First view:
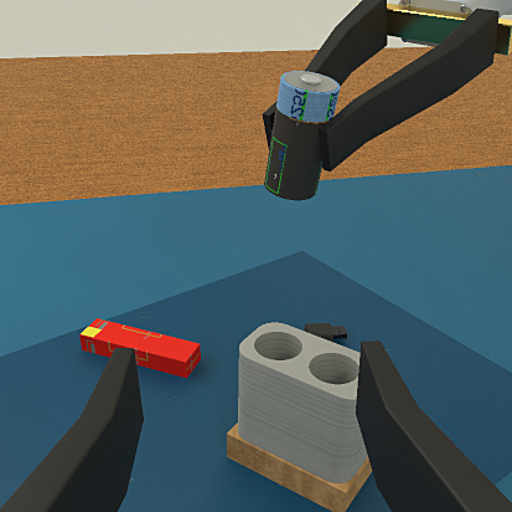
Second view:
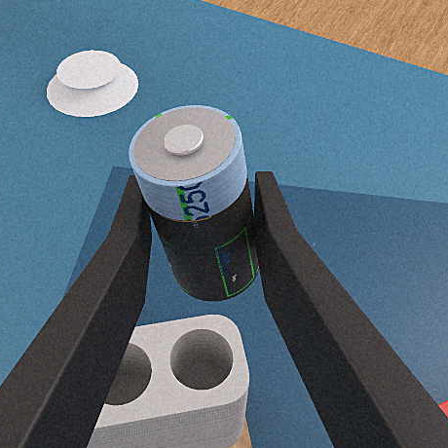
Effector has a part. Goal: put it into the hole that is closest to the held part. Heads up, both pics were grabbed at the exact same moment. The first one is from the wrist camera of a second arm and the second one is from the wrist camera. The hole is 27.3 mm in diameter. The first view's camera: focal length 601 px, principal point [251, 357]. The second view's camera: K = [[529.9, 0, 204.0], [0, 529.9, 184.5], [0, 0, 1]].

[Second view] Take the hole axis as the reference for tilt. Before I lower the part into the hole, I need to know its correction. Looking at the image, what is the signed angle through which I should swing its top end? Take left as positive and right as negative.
-9°
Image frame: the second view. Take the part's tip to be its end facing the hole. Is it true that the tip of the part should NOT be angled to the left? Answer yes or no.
no
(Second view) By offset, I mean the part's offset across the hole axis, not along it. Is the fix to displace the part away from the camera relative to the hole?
Yes
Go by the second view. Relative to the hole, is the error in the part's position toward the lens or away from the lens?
Toward the lens
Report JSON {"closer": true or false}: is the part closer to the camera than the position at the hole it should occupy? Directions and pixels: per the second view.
{"closer": true}
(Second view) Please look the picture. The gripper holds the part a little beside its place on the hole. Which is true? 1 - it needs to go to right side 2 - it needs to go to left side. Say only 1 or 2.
2
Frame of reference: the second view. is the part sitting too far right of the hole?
yes
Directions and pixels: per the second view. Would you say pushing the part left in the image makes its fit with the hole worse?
No
